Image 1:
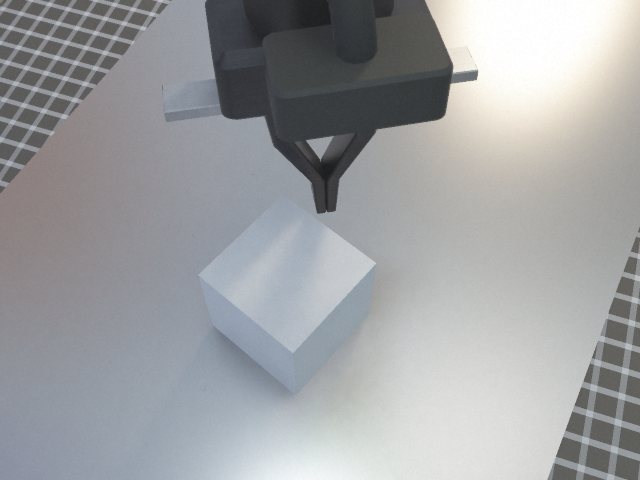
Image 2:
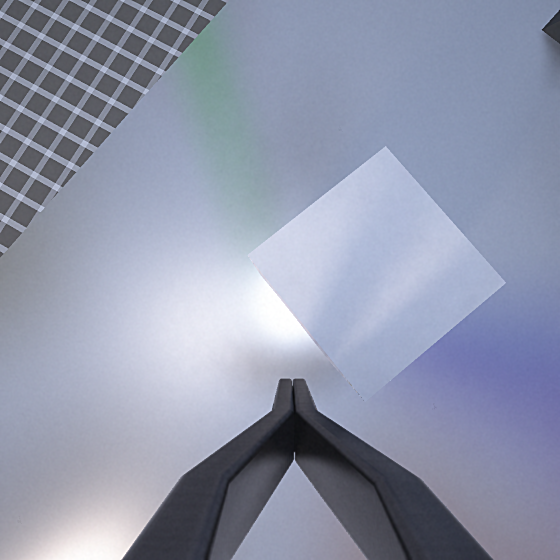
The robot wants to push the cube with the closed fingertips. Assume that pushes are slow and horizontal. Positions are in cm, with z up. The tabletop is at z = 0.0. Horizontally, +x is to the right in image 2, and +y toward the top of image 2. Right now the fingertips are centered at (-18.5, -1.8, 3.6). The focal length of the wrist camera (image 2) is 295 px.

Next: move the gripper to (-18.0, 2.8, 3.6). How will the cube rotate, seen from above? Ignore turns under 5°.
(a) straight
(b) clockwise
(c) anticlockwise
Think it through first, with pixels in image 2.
The push goes from (292, 400) to (303, 274).
In image 2, it goes mostly up.
The center of mass is at (353, 278). Projected to the push's height, it's at (358, 275).
The push's line passes left of the center of mass.
Pushing up, left of the center of mass, turns it clockwise.
Answer: b

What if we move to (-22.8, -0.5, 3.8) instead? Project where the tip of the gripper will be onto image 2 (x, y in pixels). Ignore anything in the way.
(171, 365)
